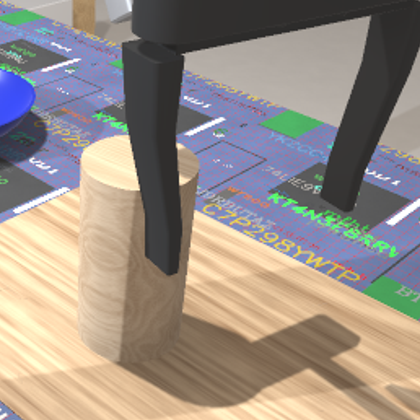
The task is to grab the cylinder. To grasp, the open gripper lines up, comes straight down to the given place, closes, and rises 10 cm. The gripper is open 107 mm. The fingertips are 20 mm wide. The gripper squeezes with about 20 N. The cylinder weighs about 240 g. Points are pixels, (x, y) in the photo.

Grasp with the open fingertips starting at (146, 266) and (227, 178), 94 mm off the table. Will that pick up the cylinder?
No.
